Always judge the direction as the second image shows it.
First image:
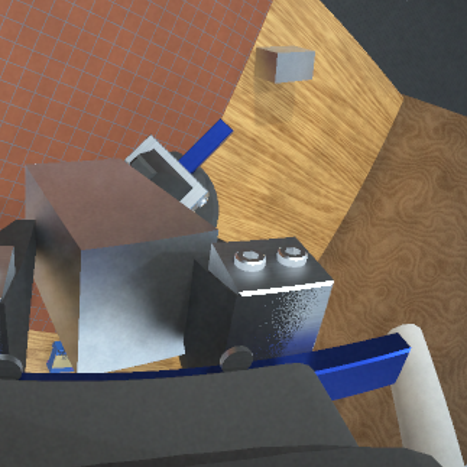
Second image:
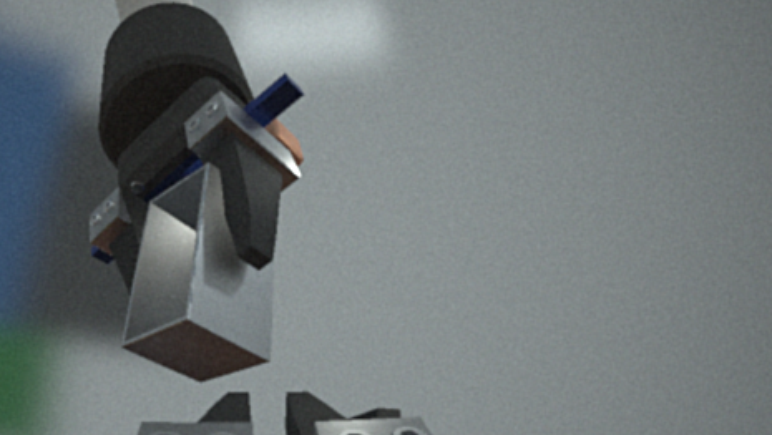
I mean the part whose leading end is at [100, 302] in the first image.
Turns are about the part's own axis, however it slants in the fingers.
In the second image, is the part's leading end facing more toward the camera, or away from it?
Toward

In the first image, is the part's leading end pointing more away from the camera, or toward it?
Away

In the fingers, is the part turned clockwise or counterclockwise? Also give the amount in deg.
16 deg clockwise

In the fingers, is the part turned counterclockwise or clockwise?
Clockwise
